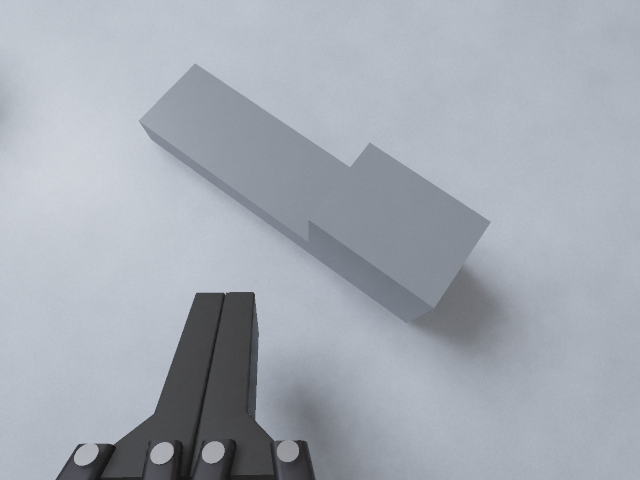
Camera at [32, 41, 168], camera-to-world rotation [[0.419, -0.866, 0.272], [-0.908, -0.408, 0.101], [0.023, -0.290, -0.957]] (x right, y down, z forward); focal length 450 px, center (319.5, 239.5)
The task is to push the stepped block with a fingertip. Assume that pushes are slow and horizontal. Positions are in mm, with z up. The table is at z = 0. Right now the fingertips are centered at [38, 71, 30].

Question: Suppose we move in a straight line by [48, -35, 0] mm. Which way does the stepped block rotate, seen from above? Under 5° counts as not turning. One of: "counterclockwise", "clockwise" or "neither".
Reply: counterclockwise

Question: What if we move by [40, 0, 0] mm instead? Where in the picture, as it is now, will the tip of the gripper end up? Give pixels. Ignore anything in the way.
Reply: [286, 202]

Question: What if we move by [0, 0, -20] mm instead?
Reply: [238, 322]

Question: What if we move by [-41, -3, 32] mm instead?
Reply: [121, 476]
